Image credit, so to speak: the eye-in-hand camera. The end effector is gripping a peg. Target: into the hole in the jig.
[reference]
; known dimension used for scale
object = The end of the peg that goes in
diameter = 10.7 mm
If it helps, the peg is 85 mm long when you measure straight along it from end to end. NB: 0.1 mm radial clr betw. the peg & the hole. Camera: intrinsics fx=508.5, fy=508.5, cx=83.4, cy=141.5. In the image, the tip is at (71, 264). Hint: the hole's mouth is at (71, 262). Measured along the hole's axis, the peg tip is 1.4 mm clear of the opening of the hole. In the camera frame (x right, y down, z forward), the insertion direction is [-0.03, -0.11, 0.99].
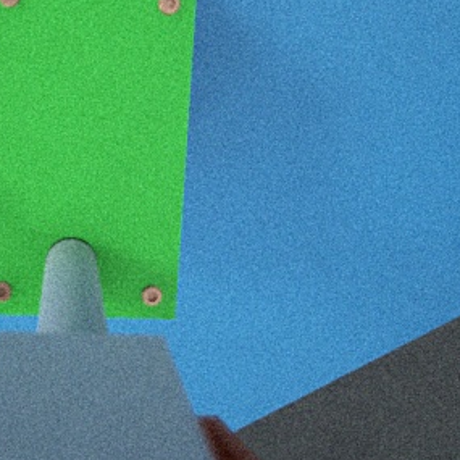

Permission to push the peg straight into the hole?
Yes. It's lined up and straight, so slide it straight in.
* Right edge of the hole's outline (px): (97, 261)
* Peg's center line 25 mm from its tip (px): (72, 318)
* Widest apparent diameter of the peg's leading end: 51 px
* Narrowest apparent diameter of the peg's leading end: 49 px
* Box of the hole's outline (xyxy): [45, 237, 96, 286]
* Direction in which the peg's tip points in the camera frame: [-0.03, -0.11, 0.99]
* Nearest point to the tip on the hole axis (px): (71, 264)
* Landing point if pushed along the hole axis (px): (71, 261)
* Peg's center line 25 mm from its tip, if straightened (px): (72, 318)
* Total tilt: 0 deg
